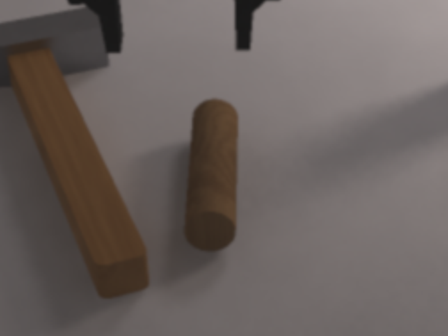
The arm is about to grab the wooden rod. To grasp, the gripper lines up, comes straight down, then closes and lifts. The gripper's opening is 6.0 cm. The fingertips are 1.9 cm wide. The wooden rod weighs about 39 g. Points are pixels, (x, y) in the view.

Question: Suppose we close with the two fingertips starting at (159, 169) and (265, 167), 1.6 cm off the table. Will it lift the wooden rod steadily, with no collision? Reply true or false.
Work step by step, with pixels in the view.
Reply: Way in: clear.
The fingers overlap it by 1.2 cm from their tips.
Width at the pads: 2.7 cm
Once gripped, the pads press on it about 5° from head-on.
Weight: about 39 g
Center of mass: (212, 171), 0.1 cm horizontally from the middle of where it's gripped
The pads can hold that.
Answer: true
